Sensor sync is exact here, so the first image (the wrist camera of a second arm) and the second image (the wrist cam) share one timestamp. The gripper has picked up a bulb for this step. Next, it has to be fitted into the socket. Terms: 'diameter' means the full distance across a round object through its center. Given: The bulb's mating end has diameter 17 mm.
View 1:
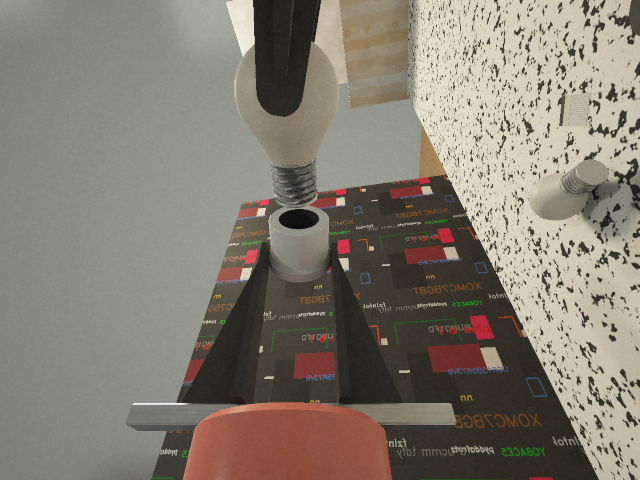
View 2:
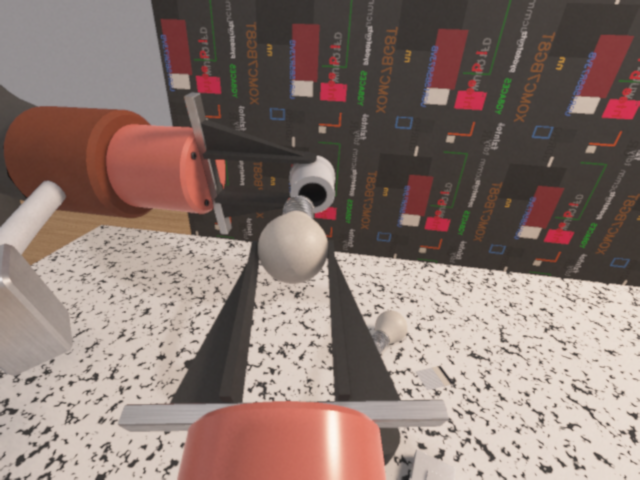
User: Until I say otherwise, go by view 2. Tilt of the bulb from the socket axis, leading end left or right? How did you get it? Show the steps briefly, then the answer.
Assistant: Leading end at (299, 208)
50 mm back along its center line: (290, 267)
If it were straight, that would be at (296, 271)
The difference has a component of 5.8 px left
At about 2.29 px/mm, that's 5.8 / 2.29 = 2.5 mm
Its back end leans asin(2.5 / 50) = 3° that way, so its leading end points right
Final answer: right
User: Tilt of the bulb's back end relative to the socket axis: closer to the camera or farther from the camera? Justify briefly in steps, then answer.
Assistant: If it were straight, the bulb would be seen about 34° from end-on
It's seen about 31° from end-on
Its back end leans 34 - 31 = 3° closer to the camera, so its leading end points farther from the camera
Final answer: closer
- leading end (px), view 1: (296, 197)
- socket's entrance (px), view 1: (298, 218)
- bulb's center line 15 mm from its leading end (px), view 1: (293, 161)
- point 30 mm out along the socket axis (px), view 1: (297, 150)
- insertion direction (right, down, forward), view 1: [-0.01, 0.82, 0.57]
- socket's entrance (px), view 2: (312, 195)
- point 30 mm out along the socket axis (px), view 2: (313, 225)
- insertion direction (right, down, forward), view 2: [-0.02, -0.64, 0.77]
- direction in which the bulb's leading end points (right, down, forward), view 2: [0.03, -0.61, 0.79]
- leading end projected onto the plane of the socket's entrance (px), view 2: (299, 195)
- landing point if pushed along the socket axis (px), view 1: (297, 228)
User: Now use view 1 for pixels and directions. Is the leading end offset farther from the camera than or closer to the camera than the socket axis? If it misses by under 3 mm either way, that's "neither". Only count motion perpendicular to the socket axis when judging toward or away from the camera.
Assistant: closer
